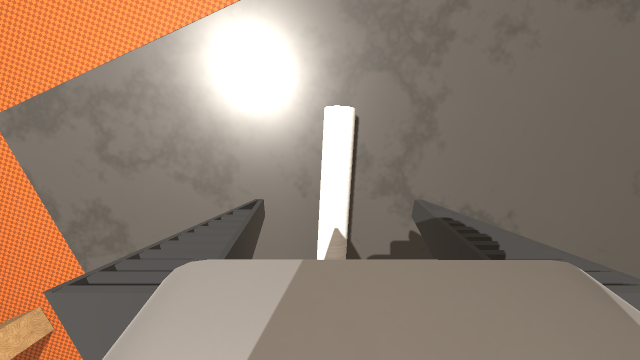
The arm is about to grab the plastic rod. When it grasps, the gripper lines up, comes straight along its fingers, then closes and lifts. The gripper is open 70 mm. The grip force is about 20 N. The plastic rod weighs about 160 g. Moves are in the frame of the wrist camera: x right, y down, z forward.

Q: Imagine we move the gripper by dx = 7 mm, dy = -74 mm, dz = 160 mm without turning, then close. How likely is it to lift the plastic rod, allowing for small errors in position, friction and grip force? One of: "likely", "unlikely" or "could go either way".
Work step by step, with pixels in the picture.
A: Open fingertips: (303, 126) and (364, 127)
Their height above the table: 8 mm
Way in: clear.
The fingers overlap it by 29 mm from their tips.
Width at the pads: 34 mm
Once gripped, the pads press on it head-on.
Weight: about 160 g
Center of mass: (335, 193)
The pads can hold that.
Answer: likely

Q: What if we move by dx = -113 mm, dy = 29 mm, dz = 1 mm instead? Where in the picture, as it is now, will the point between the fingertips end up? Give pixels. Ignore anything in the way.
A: (101, 267)

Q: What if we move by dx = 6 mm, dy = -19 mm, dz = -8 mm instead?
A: (354, 167)

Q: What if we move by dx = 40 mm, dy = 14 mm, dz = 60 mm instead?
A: (387, 217)

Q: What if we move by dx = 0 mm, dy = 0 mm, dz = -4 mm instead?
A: (339, 208)

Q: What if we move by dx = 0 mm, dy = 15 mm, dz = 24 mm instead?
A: (335, 228)

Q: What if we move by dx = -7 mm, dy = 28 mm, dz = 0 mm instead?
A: (324, 268)

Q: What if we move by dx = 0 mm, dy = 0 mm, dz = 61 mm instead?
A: (332, 197)

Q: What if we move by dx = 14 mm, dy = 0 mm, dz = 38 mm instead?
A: (356, 200)
